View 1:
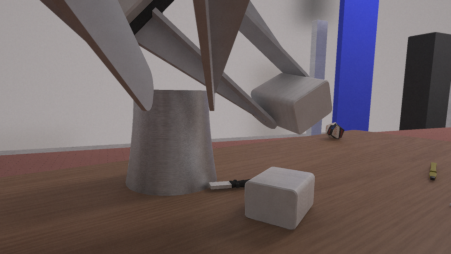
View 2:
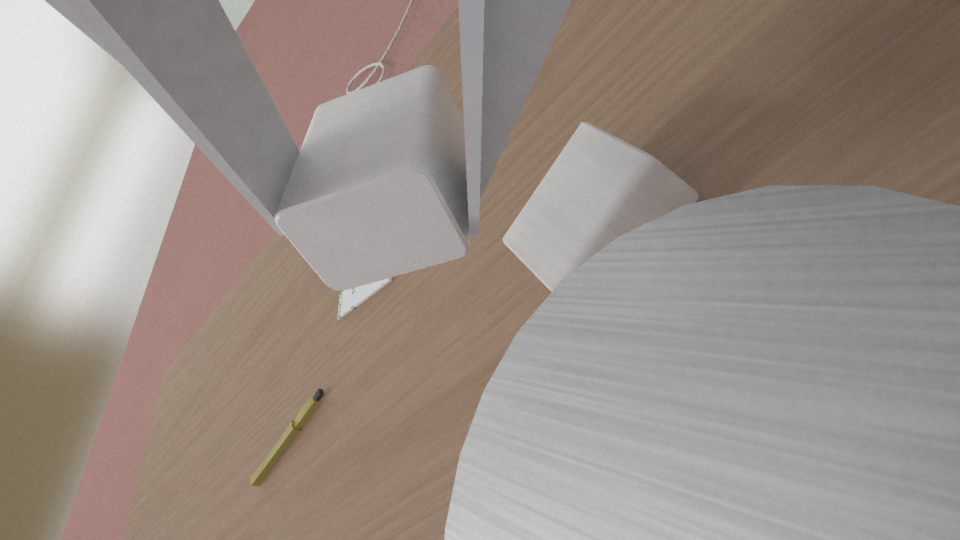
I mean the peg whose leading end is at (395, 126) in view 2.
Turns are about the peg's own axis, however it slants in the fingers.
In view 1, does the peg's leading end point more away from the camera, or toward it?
Toward

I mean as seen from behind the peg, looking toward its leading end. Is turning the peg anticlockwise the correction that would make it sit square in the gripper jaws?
No

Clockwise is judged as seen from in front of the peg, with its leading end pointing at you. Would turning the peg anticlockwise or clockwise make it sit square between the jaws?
Anticlockwise
